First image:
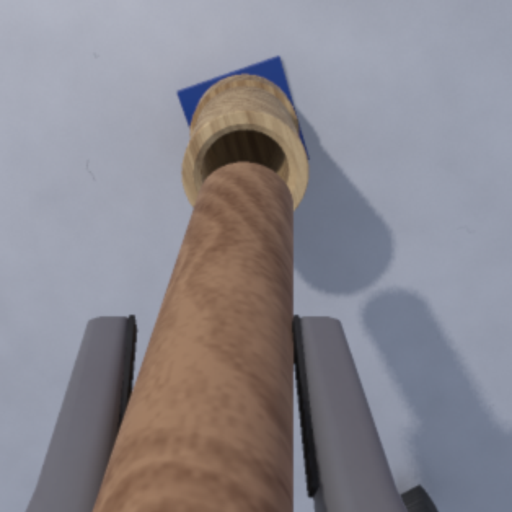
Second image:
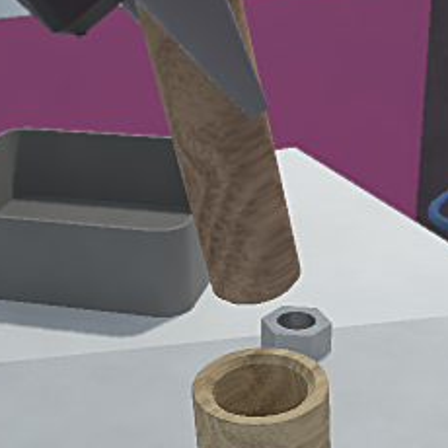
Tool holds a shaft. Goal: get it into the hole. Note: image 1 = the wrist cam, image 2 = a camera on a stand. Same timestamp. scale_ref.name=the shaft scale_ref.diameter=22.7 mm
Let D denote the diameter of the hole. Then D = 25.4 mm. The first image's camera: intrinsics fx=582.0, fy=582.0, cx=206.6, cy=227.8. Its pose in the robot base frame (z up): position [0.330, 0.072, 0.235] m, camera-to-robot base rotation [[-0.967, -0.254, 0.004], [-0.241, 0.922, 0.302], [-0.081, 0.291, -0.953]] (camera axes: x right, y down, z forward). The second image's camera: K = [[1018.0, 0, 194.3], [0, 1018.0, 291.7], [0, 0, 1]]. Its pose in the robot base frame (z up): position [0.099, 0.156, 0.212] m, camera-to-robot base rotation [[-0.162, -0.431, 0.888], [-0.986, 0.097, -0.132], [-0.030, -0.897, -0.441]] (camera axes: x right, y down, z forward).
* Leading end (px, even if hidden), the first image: (245, 203)
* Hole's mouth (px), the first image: (244, 175)
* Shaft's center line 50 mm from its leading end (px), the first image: (223, 340)
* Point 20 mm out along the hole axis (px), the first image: (245, 196)
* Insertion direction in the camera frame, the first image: [0.06, -0.36, 0.93]
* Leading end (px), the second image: (258, 285)
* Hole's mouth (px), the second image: (259, 383)
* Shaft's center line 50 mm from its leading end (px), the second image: (212, 97)
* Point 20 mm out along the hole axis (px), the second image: (255, 318)
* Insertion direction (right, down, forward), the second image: [0.09, 0.87, 0.48]
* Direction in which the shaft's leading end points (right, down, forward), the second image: [0.24, 0.86, 0.46]
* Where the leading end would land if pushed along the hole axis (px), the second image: (264, 382)
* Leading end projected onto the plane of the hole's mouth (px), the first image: (244, 170)
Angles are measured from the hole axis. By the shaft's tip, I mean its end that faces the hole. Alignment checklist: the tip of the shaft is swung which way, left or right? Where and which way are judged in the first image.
right
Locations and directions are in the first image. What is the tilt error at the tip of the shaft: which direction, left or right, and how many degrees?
Right, 5°
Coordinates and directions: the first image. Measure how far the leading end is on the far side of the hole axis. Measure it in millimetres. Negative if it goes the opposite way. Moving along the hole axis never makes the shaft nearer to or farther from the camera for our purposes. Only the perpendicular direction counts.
-1.3
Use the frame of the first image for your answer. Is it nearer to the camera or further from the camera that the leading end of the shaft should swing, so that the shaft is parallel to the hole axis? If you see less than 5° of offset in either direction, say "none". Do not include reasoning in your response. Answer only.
Further
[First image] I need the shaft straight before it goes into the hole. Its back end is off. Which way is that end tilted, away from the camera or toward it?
Away from the camera.
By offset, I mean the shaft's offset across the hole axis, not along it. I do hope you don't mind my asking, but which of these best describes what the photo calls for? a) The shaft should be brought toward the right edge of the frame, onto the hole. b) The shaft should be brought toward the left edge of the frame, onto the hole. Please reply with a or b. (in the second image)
b
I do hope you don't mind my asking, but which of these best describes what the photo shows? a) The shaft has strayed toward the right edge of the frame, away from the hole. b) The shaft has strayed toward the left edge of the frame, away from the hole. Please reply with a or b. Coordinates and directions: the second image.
a
